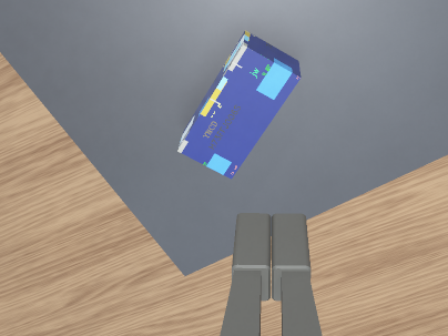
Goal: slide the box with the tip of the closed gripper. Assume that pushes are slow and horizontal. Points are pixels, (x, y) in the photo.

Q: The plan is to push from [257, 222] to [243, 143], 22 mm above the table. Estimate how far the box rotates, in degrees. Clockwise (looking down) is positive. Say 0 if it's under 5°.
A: 17
